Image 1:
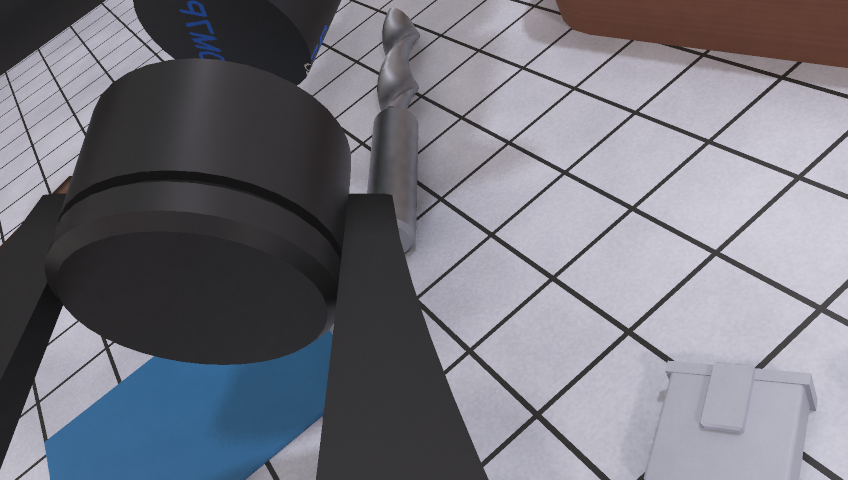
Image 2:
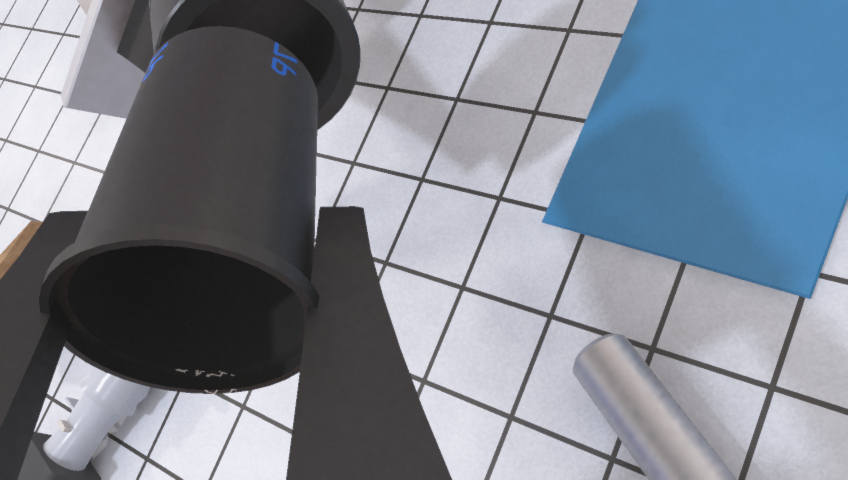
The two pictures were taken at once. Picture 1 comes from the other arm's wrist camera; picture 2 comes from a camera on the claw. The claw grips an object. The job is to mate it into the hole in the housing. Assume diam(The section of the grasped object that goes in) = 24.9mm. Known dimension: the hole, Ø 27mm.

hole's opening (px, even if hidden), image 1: (225, 151)
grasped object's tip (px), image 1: (223, 36)
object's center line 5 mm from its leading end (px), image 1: (235, 8)
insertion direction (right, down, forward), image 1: [0.00, 0.82, -0.57]
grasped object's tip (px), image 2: (233, 96)
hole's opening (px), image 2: (261, 66)
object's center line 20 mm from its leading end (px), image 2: (213, 196)
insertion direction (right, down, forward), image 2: [-0.28, -0.66, 0.69]
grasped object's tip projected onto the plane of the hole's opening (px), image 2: (223, 48)
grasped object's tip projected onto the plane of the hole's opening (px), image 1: (206, 114)
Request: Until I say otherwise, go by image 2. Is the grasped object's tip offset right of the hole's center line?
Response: no
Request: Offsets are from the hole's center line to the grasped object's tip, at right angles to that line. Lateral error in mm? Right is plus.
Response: -5.4 mm
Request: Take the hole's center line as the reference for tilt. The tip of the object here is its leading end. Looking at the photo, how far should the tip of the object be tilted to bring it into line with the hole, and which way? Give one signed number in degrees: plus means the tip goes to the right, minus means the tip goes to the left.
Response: -16°
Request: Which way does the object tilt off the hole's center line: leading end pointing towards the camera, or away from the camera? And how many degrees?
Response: 6 degrees towards
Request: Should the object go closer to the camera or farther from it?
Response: Farther
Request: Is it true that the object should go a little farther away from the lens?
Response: Yes
